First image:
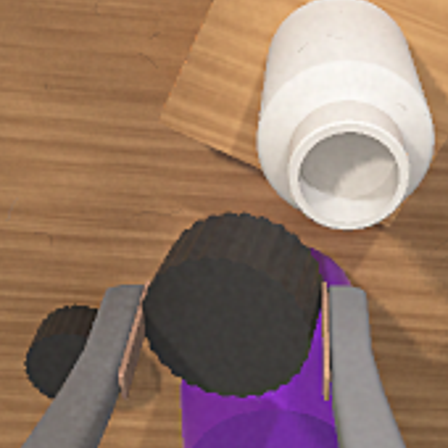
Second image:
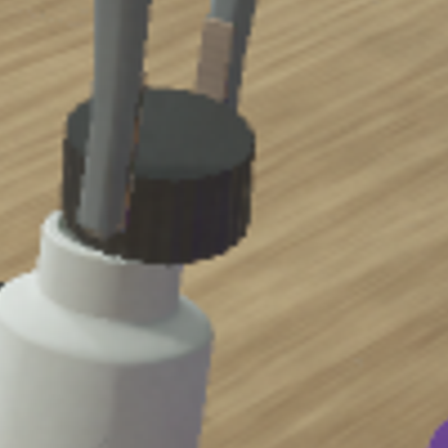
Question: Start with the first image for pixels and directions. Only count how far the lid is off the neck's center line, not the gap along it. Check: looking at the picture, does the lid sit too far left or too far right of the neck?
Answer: Too far left
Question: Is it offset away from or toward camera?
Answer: Away
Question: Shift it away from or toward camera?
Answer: Toward
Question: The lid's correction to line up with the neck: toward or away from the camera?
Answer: Toward
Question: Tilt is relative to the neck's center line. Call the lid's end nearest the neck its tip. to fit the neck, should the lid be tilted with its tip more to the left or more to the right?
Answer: left
